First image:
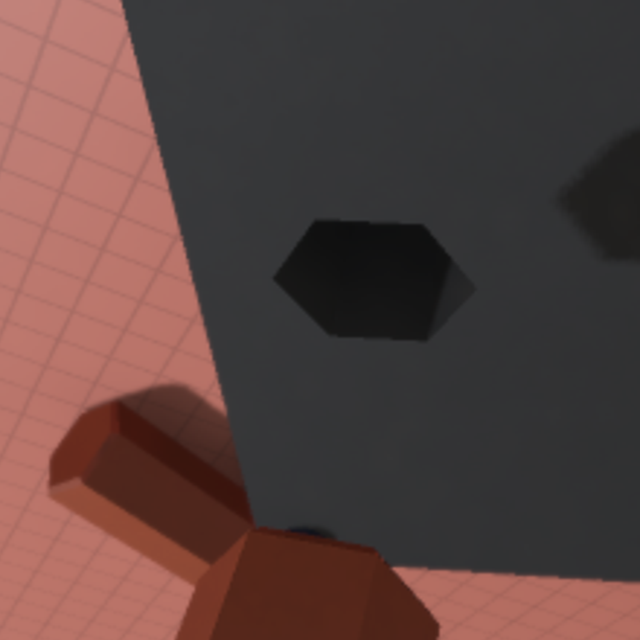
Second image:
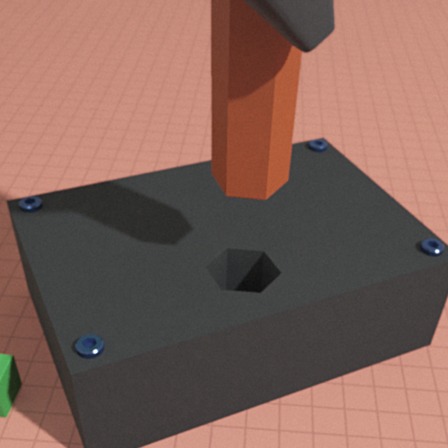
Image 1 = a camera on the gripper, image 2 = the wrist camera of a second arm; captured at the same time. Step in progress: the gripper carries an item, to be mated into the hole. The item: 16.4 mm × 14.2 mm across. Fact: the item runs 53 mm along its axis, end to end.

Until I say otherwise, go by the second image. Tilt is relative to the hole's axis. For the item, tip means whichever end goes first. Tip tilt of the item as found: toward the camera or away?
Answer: As found, the tip is tilted 6° away from the camera.
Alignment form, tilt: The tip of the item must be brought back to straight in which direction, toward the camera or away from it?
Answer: The tip must be brought back 6° toward the camera.
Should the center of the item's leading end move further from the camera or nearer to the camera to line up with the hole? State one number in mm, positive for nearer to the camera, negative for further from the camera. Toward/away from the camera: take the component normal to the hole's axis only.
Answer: +0.1
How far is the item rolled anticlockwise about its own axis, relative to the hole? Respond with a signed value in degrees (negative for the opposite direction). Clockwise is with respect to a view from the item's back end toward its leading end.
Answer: -2
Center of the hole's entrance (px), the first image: [374, 283]
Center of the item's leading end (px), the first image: [321, 588]
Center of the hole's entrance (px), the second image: [243, 269]
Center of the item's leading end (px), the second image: [249, 179]
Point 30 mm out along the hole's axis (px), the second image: [250, 157]
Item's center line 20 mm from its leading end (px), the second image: [253, 94]
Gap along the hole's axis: 24.8 mm
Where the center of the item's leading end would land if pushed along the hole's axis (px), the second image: [243, 269]
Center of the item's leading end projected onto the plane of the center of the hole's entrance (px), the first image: [374, 284]
